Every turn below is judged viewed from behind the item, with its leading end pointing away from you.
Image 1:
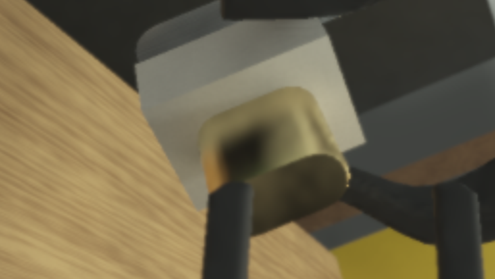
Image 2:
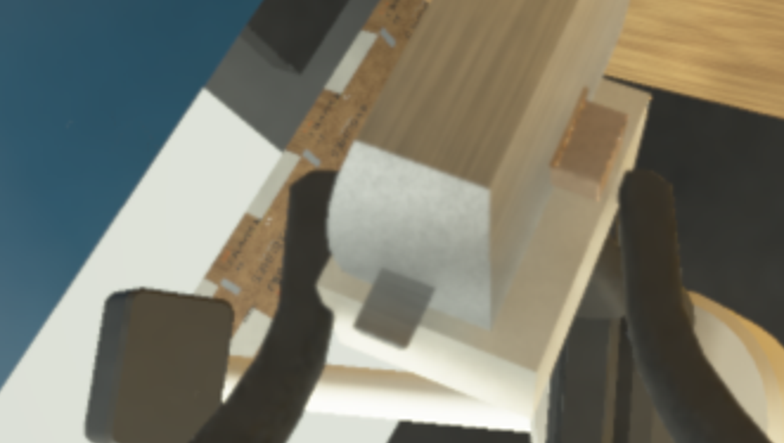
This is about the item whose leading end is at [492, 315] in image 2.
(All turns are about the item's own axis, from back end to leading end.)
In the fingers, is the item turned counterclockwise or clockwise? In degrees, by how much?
22.8 degrees clockwise
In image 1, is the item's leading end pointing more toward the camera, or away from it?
toward
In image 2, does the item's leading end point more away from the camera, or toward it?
away
